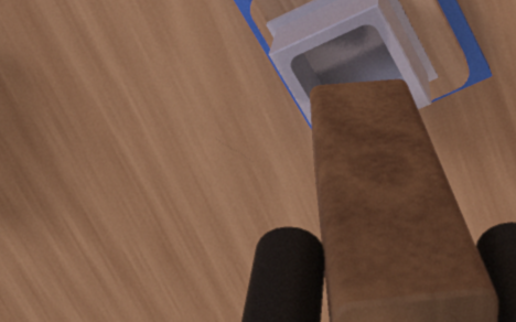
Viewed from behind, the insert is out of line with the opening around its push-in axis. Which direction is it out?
Clockwise
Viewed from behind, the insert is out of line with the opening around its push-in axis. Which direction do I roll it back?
Counterclockwise
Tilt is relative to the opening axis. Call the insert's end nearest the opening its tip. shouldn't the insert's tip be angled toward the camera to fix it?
yes
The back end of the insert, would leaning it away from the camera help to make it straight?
Yes
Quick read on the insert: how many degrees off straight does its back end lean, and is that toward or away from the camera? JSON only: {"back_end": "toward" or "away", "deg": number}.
{"back_end": "toward", "deg": 4}
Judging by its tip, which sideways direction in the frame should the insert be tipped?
Right
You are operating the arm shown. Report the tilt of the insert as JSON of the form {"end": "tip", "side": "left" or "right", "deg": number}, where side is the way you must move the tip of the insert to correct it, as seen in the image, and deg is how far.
{"end": "tip", "side": "right", "deg": 7}
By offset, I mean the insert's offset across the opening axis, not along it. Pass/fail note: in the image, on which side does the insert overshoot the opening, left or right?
Right
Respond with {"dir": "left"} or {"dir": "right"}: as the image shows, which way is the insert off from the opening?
{"dir": "right"}
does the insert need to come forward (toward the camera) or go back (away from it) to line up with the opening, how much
forward, 4.2 mm
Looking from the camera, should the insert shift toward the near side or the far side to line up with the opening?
Near side
